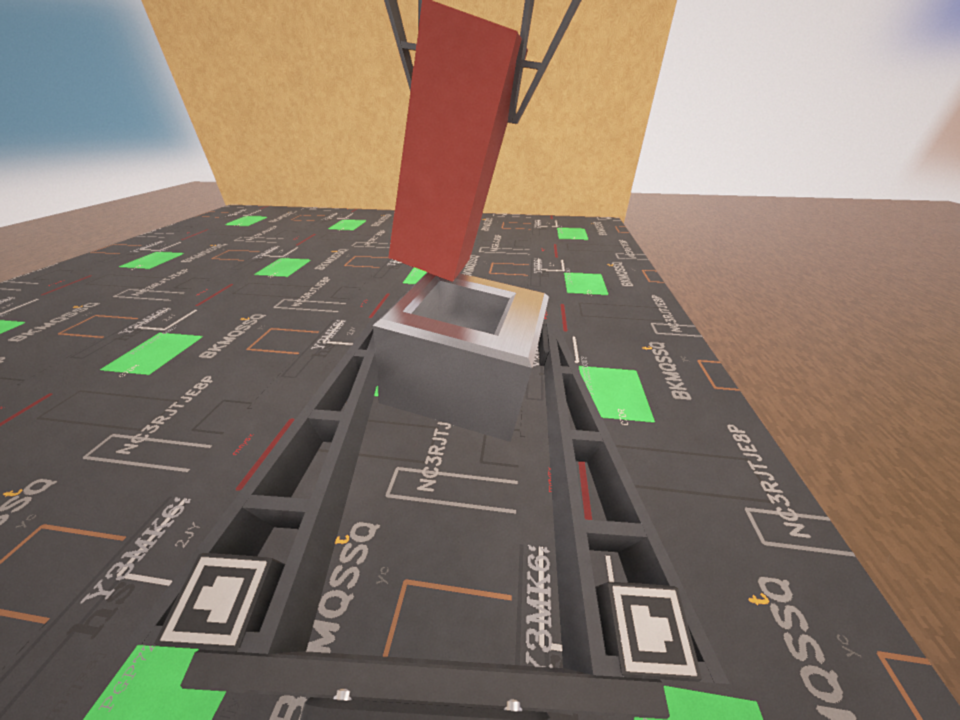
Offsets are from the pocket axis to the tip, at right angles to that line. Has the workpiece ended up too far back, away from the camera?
Yes

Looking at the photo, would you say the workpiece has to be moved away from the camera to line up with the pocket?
No

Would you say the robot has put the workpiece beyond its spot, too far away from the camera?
Yes

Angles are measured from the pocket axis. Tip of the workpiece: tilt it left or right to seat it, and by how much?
Right by 9°

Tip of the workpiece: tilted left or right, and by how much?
Left by 9°

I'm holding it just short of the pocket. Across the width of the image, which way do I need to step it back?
To the right.
